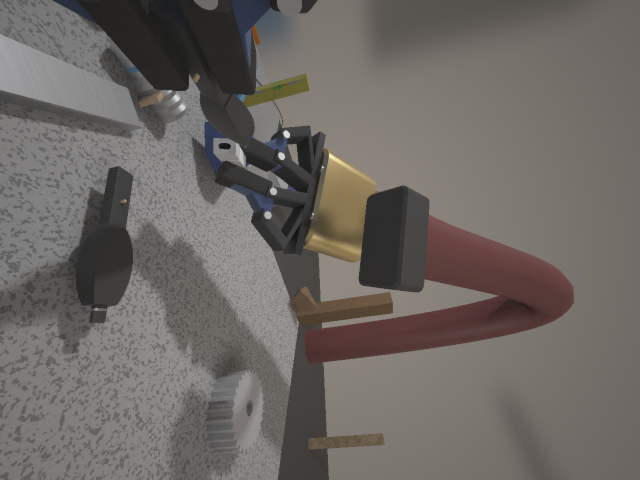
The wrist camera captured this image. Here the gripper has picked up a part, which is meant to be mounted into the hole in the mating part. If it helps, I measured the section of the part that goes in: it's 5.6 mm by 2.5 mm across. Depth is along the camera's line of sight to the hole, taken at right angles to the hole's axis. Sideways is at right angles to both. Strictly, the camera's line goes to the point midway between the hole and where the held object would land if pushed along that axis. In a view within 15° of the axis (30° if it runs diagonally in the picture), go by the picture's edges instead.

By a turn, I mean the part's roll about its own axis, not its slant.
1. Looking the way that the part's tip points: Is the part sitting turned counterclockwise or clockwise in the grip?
Clockwise
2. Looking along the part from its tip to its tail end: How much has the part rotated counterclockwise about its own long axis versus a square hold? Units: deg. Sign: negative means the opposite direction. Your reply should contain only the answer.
27
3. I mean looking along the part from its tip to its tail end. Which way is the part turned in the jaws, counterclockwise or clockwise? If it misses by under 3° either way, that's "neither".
Counterclockwise
